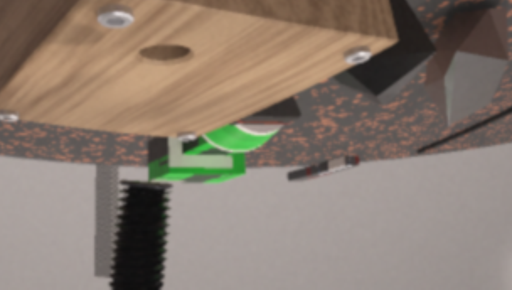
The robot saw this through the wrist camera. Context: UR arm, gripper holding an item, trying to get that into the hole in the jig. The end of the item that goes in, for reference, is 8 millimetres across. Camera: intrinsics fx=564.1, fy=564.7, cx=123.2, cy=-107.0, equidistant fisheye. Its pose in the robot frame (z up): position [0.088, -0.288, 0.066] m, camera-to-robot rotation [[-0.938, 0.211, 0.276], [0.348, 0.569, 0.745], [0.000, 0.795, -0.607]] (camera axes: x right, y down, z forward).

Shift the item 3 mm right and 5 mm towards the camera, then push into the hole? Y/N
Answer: No. That move goes the wrong way. Swing the item's tail end 6° right and 10° towards the camera, pivoting on its tip. Shift the item 3 mm right and 5 mm away from the camera. Then slide it straight in.

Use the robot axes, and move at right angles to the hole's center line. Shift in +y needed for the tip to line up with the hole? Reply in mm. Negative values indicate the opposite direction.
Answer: 5

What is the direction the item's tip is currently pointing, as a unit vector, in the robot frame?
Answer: [-0.15, -0.13, -0.98]

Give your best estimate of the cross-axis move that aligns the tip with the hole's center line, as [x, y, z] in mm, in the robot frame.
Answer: [-1.8, 5.3, 0.0]
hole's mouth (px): [164, 55]
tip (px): [146, 182]
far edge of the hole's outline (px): [164, 64]
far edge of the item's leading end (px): [147, 181]
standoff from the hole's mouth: 22 mm
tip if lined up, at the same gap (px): [168, 185]
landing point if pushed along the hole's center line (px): [144, 45]
